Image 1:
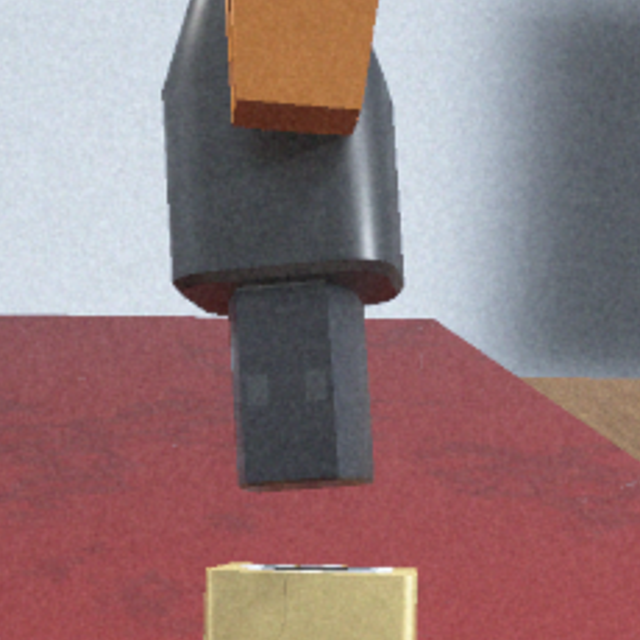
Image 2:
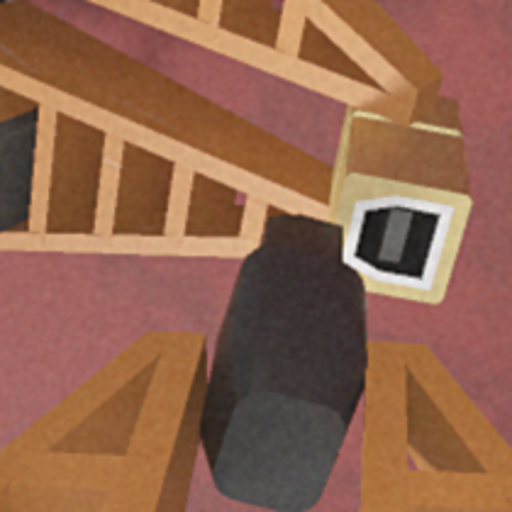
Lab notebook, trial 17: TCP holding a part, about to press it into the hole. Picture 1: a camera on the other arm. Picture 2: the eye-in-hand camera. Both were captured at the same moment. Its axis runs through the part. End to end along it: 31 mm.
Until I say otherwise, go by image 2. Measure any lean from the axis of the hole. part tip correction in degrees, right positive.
2.1
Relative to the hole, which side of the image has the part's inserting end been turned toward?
Left
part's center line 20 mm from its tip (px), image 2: (285, 368)
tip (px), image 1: (303, 486)
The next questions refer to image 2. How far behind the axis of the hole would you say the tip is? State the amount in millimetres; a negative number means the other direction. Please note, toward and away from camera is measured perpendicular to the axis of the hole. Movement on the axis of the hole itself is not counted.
-2
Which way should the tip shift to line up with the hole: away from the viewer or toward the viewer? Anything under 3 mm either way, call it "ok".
ok
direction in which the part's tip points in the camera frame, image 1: [0.06, 1.00, -0.06]
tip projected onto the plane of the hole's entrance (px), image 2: (300, 219)
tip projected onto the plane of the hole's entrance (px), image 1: (301, 575)
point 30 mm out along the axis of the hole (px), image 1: (330, 146)
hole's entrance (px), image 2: (395, 240)
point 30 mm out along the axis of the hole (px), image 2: (396, 450)
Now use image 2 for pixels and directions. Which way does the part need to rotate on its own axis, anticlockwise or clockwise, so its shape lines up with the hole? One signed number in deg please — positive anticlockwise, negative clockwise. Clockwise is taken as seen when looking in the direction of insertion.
6.2
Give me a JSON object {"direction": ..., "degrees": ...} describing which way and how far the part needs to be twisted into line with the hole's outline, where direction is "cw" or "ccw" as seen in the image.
{"direction": "ccw", "degrees": 6.2}
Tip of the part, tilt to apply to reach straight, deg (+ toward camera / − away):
5.1°
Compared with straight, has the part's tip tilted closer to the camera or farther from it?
Farther from the camera.
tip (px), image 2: (296, 248)
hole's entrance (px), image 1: (317, 569)
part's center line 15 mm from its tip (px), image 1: (289, 248)
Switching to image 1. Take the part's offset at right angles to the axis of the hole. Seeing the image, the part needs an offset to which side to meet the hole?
The right
